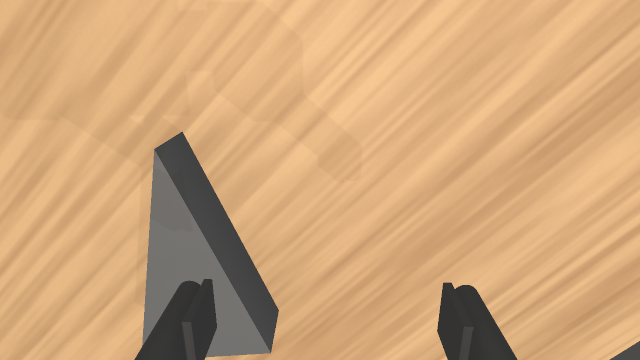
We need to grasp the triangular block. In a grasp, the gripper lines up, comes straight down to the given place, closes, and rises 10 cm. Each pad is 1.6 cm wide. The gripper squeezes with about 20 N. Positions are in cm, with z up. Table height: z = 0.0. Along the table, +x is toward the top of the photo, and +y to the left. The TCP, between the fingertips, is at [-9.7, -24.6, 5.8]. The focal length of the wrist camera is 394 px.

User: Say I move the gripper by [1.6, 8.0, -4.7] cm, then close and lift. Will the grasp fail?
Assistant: Yes.

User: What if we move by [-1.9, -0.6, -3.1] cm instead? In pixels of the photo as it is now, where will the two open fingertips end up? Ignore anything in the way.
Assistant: [260, 293] and [428, 295]
